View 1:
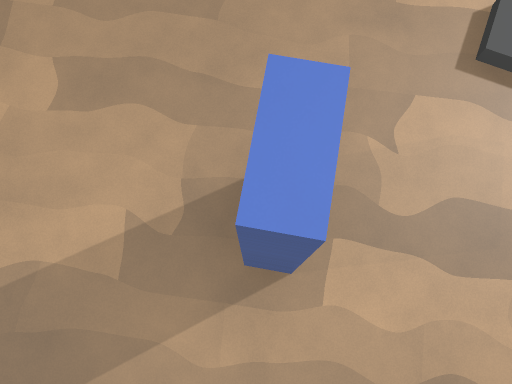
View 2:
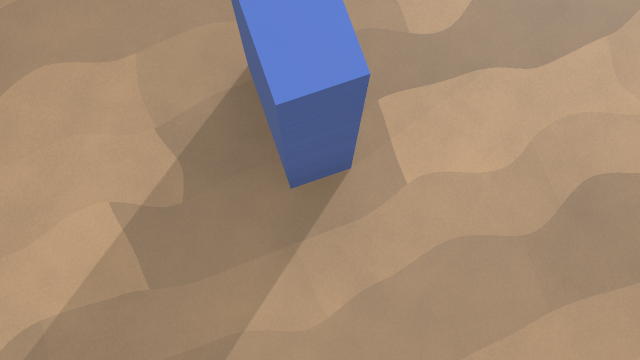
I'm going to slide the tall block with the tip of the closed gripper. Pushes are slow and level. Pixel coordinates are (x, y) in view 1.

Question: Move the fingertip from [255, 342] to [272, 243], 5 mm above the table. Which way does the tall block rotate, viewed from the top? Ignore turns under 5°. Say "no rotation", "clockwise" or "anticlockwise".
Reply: no rotation
